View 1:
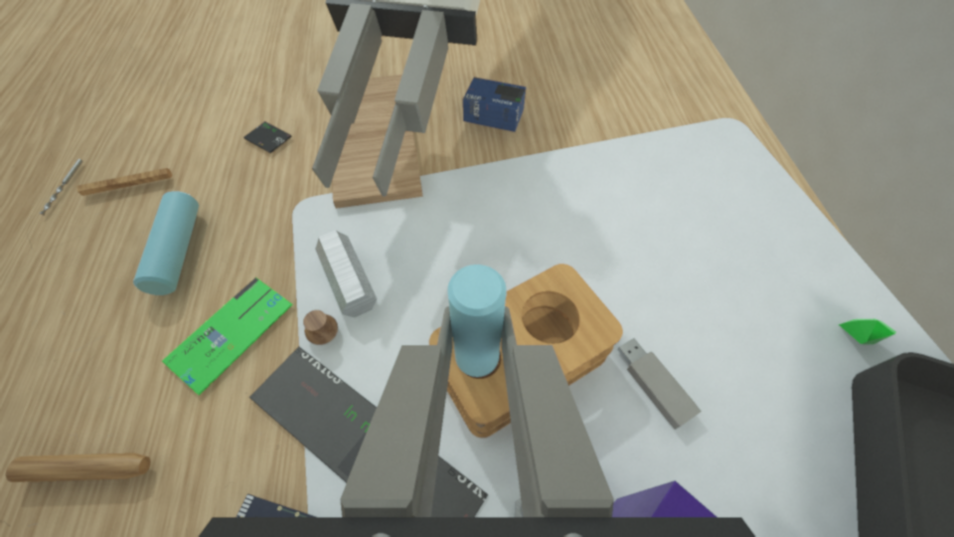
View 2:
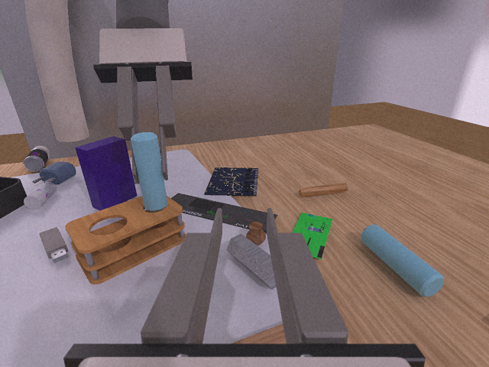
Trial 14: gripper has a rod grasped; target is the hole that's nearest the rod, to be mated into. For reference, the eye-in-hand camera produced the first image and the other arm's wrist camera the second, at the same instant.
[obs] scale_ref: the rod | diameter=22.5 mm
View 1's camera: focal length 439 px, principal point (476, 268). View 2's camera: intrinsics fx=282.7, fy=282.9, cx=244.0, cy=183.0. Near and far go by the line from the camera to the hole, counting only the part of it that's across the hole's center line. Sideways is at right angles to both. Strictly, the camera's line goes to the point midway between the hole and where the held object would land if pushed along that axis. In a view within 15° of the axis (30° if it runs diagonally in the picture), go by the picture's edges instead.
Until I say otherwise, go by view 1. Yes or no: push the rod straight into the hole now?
No. Shift the rod 1.3 mm to the right. Then guide it straight in.
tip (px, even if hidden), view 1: (476, 356)
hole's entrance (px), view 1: (479, 357)
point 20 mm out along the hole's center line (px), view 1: (479, 342)
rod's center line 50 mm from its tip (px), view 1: (476, 314)
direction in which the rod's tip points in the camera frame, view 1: [0.00, 0.53, 0.85]
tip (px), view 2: (156, 206)
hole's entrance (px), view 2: (155, 206)
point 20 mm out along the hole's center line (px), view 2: (151, 188)
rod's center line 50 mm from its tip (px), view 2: (148, 159)
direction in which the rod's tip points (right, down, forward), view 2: [0.01, 0.89, 0.45]
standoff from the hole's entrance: 0.2 mm
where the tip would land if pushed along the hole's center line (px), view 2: (156, 206)
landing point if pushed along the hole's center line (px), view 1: (476, 356)
